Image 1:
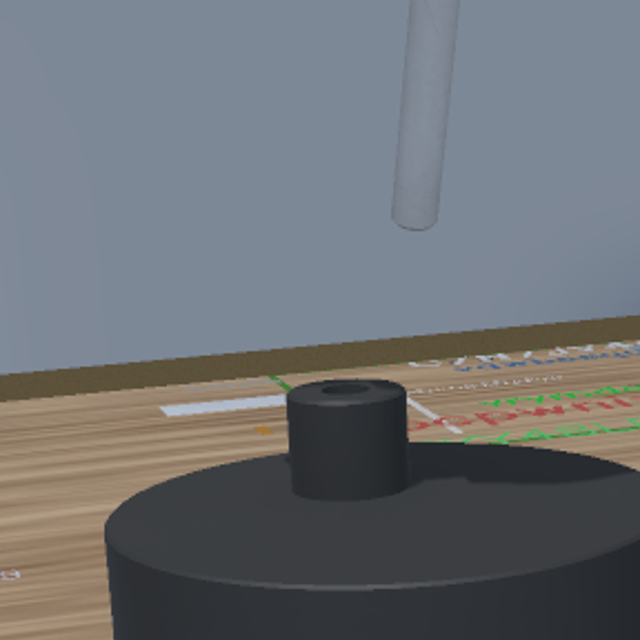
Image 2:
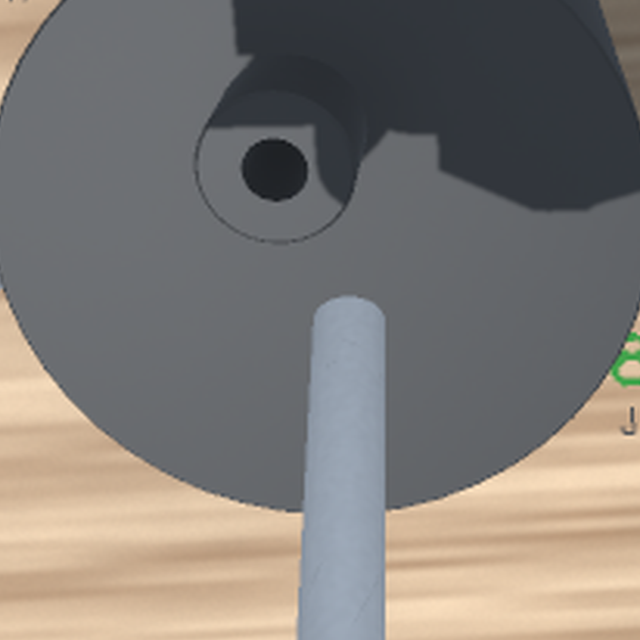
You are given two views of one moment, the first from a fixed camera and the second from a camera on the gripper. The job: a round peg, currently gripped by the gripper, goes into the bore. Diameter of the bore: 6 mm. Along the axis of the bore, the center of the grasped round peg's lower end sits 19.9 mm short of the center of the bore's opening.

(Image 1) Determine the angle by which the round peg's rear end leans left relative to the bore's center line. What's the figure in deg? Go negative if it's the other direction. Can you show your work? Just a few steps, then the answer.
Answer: Leading end at (413, 223)
20 mm back along its center line: (429, 58)
If it were straight, that would be at (405, 45)
The difference has a component of 21.8 px right
At about 8.88 px/mm, that's 21.8 / 8.88 = 2.5 mm
Its rear end leans asin(2.5 / 20) = 7° that way, so its leading end points left
So: -7
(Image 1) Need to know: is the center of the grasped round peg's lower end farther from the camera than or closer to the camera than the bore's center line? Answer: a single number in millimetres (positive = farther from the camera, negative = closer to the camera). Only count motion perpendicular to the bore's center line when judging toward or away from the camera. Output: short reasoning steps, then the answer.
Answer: Image 1: leading end at (413, 223), bore at (345, 389)
Image 2: leading end at (349, 316), bore at (274, 170)
Let g be the gap along the axis, d the offset away from image 1's camera, and s the offset to the right in image 1
s ≈ 9.1 mm
In image 1 it looks 18.9 mm out along the axis: 0.98 g + 0.2 d = 18.9
In image 2 it looks 8.3 mm out along the axis: 0.37 g - 0.91 d - 0.19 s = 8.3
Solving: g = 19.9 mm, d = -2.9 mm
So: -2.9
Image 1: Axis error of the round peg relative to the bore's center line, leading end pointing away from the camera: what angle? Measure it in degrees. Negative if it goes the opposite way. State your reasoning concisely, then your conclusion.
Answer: If it were straight, the round peg would be seen about 83° from end-on
It's seen about 65° from end-on
Its rear end leans 83 - 65 = 18° closer to the camera, so its leading end points farther from the camera
So: 18
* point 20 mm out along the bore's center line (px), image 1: (336, 222)
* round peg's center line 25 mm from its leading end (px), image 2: (341, 601)
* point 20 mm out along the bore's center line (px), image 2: (237, 260)
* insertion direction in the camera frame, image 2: [0.01, -0.34, 0.94]
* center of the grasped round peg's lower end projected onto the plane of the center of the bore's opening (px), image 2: (369, 219)
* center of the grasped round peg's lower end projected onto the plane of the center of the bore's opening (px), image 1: (421, 390)
